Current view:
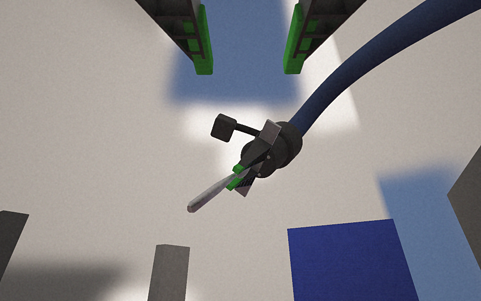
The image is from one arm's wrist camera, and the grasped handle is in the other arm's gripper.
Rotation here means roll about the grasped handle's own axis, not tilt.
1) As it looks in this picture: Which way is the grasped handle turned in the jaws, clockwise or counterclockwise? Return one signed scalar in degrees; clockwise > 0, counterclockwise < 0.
-19.1
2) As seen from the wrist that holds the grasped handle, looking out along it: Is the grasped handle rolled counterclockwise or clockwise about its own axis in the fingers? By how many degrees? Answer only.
Clockwise, 19.1°
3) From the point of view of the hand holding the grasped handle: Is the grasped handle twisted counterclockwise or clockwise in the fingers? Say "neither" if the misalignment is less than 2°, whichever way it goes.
Clockwise
